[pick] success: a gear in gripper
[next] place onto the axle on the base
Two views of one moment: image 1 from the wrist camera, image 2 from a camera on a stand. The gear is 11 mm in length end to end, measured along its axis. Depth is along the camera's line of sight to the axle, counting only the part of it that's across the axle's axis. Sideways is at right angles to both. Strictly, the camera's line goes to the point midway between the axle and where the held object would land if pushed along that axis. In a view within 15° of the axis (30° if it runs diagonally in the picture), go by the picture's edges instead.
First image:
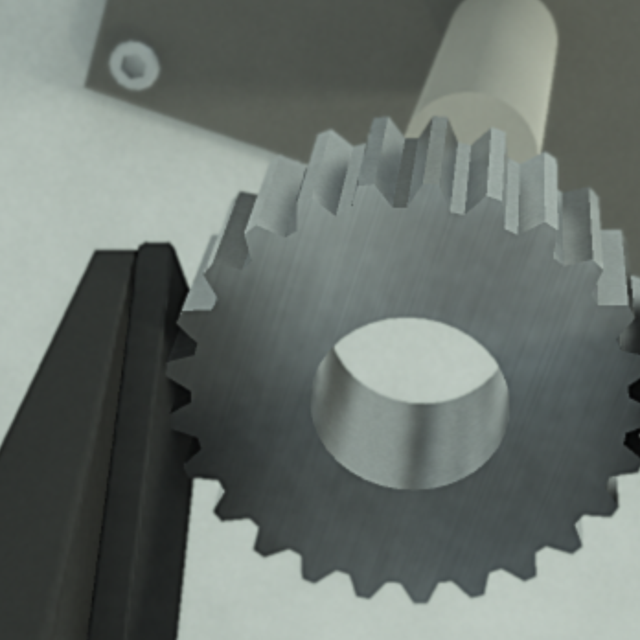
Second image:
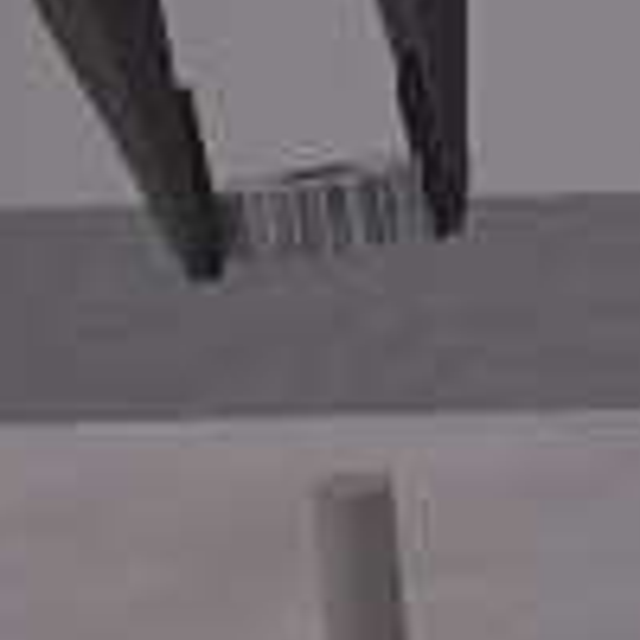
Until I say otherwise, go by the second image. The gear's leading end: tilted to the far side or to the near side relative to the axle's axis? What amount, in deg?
5° to the near side

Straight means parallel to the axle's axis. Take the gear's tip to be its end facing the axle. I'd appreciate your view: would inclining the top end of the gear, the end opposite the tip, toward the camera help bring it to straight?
Yes

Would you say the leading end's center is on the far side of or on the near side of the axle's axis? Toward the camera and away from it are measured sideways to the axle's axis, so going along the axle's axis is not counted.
Near side

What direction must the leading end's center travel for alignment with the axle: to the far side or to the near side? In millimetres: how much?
0.7 mm to the far side

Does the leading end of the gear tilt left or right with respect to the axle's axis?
Right

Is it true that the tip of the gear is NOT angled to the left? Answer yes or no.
yes
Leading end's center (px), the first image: (420, 324)
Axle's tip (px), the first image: (470, 158)
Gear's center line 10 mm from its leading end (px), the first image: (411, 397)
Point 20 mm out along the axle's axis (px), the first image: (449, 233)
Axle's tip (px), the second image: (351, 484)
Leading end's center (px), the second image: (329, 242)
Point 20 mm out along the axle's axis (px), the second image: (339, 365)
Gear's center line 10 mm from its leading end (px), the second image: (319, 180)
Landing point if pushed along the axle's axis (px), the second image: (352, 485)
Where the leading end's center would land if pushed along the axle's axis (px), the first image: (469, 151)

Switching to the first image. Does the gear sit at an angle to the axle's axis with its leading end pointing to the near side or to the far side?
Near side

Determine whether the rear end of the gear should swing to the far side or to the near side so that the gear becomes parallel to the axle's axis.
Near side

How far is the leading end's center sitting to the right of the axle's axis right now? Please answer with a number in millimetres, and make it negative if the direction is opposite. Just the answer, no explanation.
-0.3

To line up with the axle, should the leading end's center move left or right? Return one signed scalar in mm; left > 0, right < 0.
-0.3

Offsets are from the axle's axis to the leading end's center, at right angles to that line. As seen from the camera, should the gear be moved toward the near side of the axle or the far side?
far
